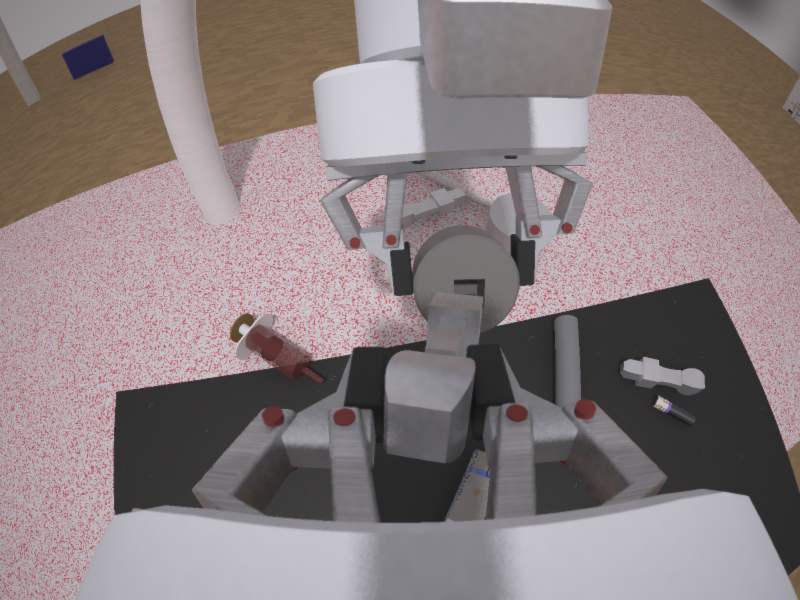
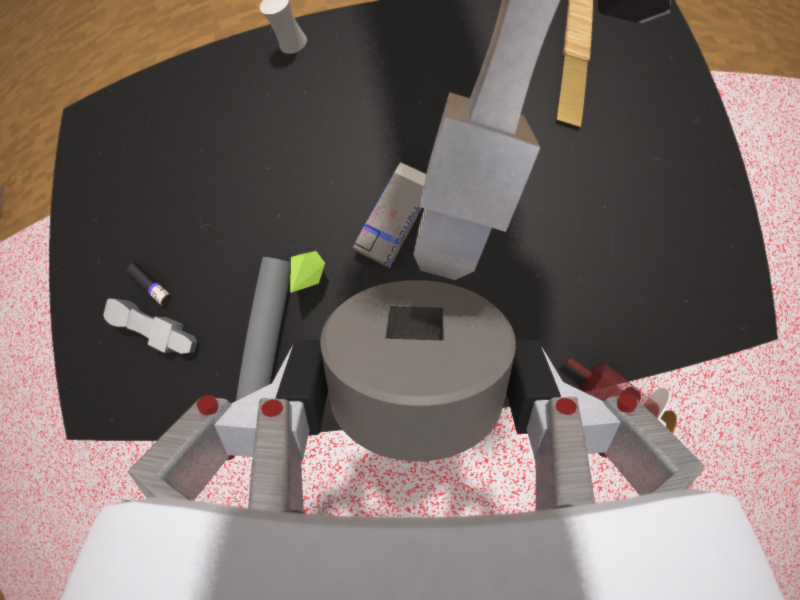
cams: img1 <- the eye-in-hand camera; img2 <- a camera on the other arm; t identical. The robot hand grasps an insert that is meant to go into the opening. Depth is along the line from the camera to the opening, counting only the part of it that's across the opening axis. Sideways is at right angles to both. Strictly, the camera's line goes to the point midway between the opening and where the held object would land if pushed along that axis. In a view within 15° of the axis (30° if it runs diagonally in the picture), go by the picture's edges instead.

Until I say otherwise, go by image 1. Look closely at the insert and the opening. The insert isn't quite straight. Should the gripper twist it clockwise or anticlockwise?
anticlockwise

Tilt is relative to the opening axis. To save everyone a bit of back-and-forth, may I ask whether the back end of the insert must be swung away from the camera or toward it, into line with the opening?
Away

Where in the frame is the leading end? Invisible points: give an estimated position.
(462, 309)

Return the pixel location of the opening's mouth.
(469, 294)

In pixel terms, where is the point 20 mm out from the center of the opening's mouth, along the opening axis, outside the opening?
(477, 313)

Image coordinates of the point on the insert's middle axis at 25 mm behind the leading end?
(455, 330)

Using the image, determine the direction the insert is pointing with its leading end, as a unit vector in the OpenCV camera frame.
[0.23, -0.26, 0.94]

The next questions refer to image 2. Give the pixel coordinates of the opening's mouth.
(415, 321)

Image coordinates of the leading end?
(439, 265)

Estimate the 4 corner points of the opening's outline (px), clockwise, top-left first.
(390, 305), (442, 306), (443, 339), (385, 337)

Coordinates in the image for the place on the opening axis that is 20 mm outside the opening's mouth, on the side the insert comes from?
(416, 245)

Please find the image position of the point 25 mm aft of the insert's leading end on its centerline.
(474, 161)

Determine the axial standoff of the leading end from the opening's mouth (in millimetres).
15

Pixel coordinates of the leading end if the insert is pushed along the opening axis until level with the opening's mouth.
(436, 321)

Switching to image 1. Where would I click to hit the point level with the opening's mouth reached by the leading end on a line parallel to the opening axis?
(457, 294)

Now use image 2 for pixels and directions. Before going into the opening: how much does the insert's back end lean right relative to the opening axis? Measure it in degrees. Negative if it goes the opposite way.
14
